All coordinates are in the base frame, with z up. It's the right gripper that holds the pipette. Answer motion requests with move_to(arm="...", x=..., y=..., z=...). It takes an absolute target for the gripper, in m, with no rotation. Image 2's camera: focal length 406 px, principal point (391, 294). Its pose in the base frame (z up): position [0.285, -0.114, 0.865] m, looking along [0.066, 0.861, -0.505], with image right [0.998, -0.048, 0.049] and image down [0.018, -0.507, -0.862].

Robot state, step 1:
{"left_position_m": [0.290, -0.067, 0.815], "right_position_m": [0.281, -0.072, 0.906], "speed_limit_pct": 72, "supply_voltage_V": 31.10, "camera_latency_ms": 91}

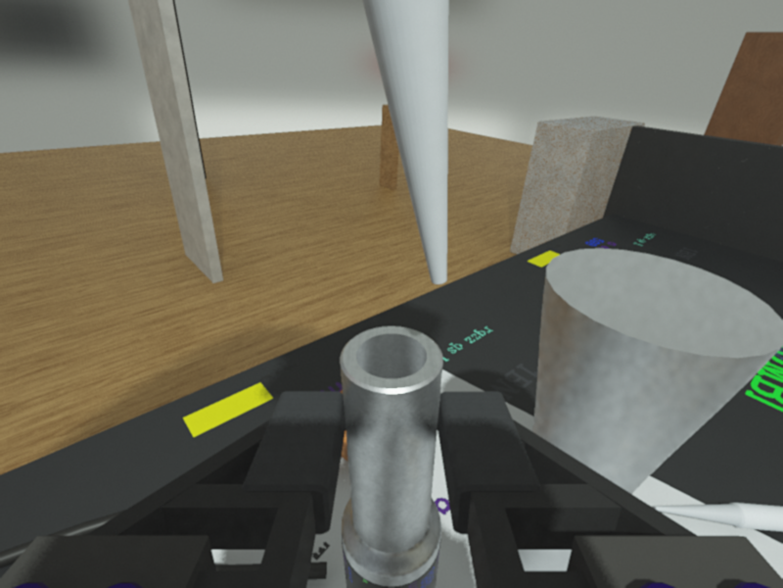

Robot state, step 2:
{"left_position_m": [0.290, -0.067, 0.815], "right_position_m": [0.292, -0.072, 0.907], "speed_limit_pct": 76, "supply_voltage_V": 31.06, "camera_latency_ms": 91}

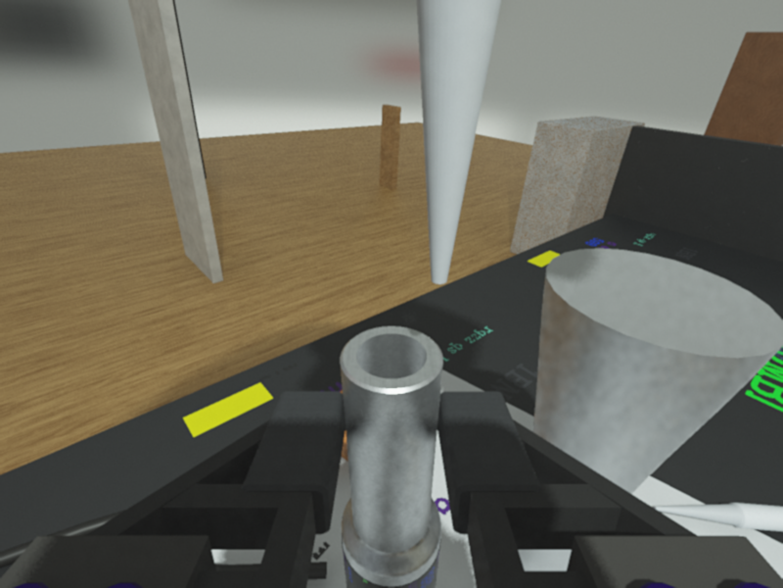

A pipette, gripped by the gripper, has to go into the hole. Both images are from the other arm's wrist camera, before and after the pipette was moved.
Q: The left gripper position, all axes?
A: [0.290, -0.067, 0.815]
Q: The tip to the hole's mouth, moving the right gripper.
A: move_to(arm="right", x=0.287, y=-0.067, z=0.892)
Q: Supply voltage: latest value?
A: 31.06 V
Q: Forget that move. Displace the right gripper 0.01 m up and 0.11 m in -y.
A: move_to(arm="right", x=0.292, y=-0.182, z=0.917)
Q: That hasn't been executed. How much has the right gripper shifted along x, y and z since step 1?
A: [0.011, 0.000, 0.001]
